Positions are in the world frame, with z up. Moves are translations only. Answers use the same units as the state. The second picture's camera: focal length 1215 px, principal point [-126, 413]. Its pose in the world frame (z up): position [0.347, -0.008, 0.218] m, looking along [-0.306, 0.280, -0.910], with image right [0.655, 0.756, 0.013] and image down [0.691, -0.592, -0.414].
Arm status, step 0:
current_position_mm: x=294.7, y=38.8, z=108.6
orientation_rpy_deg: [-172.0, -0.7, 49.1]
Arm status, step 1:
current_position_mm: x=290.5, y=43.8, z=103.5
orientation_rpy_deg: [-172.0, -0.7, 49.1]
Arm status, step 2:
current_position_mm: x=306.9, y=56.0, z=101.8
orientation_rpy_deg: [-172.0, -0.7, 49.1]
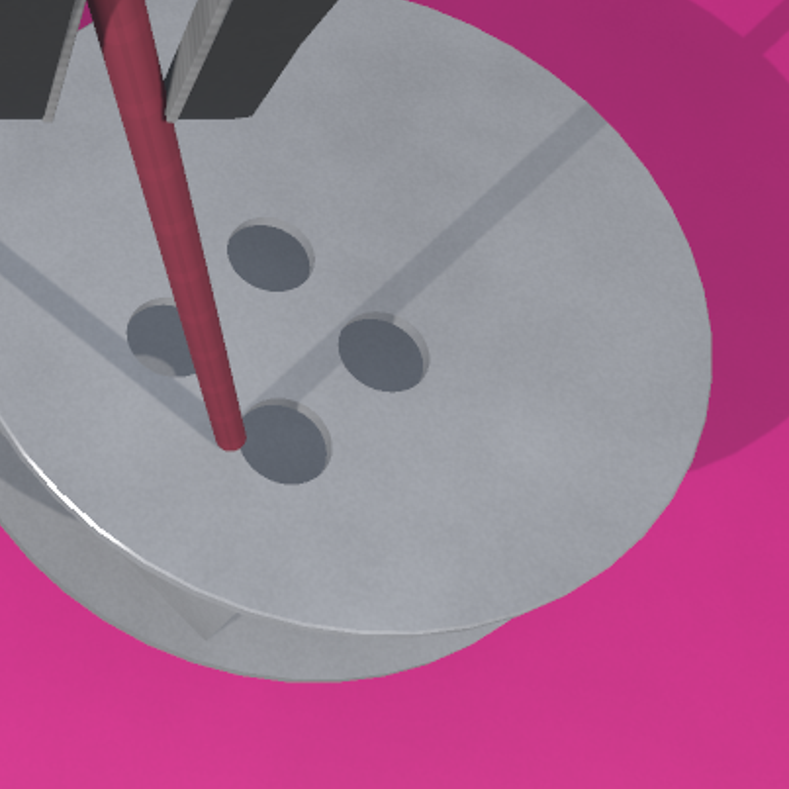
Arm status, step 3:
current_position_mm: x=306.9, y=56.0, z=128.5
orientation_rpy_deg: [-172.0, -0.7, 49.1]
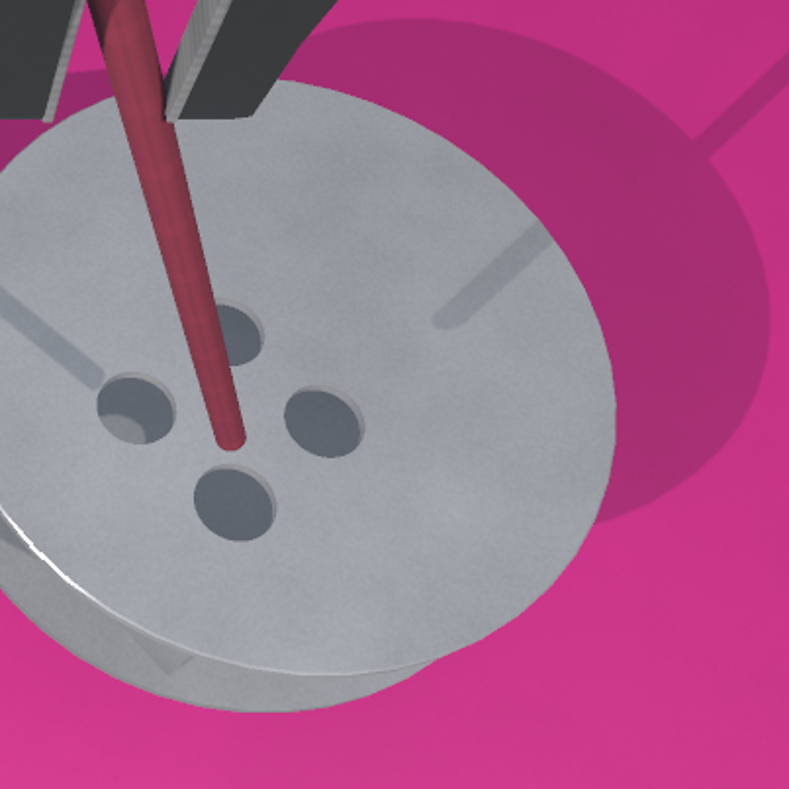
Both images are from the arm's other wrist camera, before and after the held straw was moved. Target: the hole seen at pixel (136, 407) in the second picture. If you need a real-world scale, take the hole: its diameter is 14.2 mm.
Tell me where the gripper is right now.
x=306.9, y=56.0, z=128.5
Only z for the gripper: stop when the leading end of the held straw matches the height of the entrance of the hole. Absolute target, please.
x=306.9, y=56.0, z=100.4
